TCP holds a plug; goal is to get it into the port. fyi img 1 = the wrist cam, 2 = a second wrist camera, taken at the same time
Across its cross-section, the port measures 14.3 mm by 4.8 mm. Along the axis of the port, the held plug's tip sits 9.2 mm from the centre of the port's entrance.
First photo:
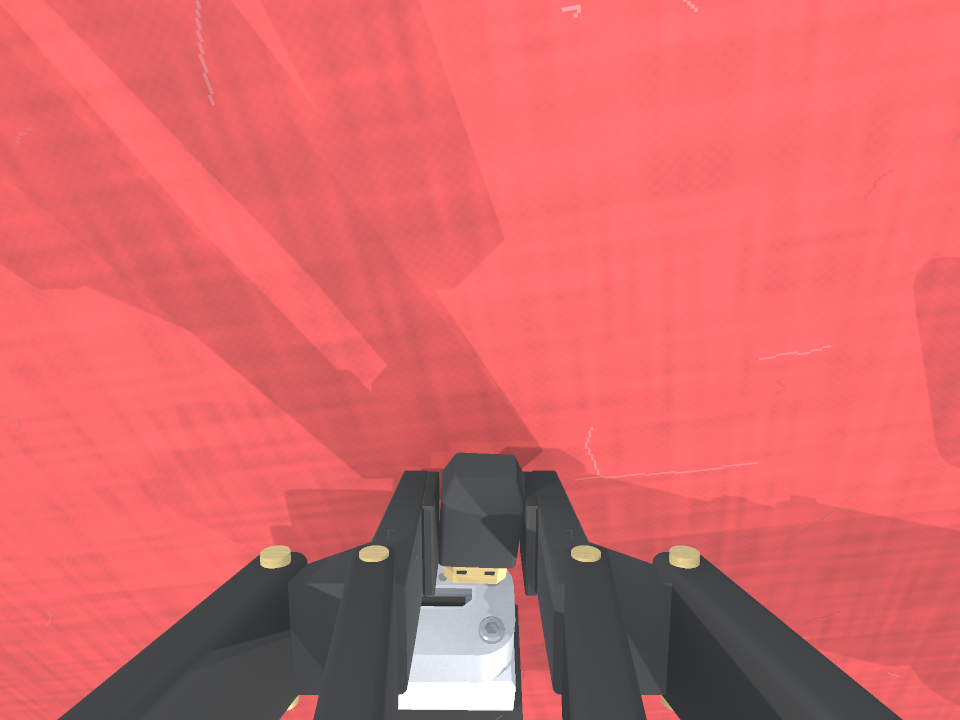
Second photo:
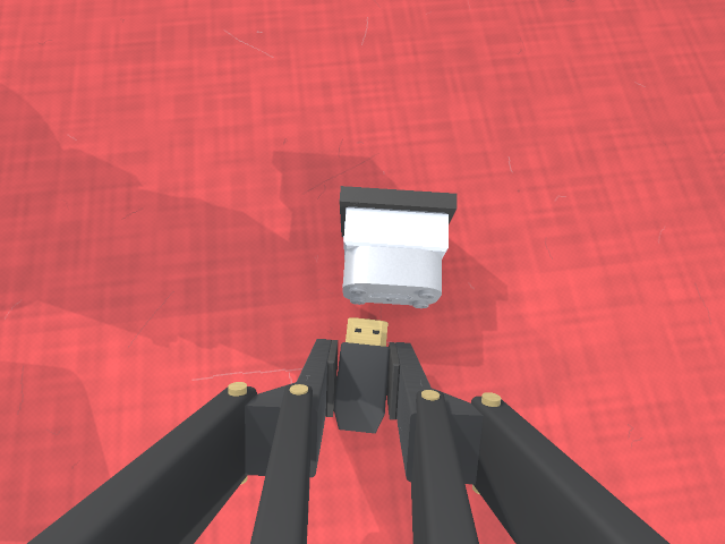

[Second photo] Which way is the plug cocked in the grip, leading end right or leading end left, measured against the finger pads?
right

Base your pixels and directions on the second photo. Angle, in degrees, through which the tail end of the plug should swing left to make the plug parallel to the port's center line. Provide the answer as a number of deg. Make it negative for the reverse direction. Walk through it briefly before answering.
Leading end at (368, 320)
30 mm back along its center line: (359, 409)
If it were straight, that would be at (362, 410)
The difference has a component of 3.8 px left
At about 3.04 px/mm, that's 3.8 / 3.04 = 1.2 mm
Its tail end leans asin(1.2 / 30) = 2° that way, so its leading end points right
So: -2

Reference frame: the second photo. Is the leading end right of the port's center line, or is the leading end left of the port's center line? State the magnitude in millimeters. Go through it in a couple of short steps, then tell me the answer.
Leading end at (368, 320), port at (390, 296)
Gap along the axis ≈ 9.2 mm
Pushed straight in, it lands at (369, 294)
Its miss has a component of 21.2 px left
Scale that way ≈ 2.8 px/mm
Offset = 21.2 / 2.8 = 7.6 mm
So: left, 7.6 mm
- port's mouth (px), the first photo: (441, 597)
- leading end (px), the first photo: (474, 575)
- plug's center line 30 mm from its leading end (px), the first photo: (483, 488)
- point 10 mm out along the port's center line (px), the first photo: (441, 573)
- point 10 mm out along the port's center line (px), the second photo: (389, 323)
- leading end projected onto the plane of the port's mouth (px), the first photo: (474, 597)

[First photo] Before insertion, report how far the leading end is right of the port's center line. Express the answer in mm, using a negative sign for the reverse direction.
7.6

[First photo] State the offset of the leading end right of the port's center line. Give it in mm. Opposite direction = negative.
7.6

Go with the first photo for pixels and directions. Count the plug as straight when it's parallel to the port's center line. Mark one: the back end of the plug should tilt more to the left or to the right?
left

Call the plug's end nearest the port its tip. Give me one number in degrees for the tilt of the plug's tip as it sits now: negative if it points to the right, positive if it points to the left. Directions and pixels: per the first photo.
+2°
